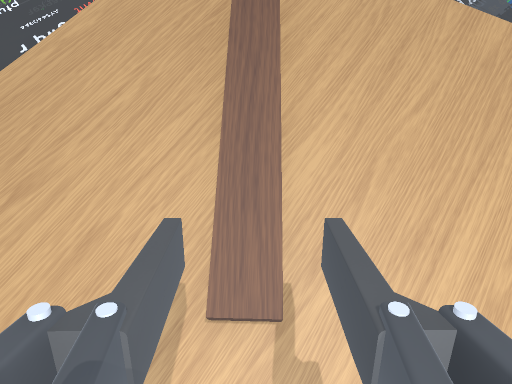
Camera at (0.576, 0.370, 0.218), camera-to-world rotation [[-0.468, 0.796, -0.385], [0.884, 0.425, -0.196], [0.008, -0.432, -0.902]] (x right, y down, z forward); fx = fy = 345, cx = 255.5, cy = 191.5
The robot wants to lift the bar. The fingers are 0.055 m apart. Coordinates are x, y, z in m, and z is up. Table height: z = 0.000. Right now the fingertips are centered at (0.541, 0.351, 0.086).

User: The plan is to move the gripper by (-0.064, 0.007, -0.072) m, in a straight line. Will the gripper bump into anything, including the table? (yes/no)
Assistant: yes

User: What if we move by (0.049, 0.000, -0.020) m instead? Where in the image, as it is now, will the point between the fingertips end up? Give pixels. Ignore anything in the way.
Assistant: (193, 365)

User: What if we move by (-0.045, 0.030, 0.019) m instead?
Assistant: (379, 163)
